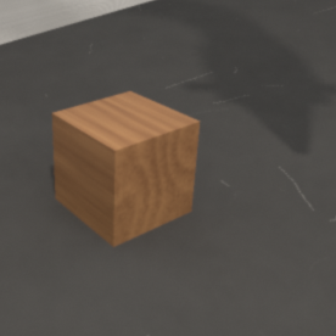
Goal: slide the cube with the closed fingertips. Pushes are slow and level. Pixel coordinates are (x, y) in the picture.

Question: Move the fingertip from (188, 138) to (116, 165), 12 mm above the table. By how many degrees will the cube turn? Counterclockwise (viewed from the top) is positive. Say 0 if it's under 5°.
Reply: 29
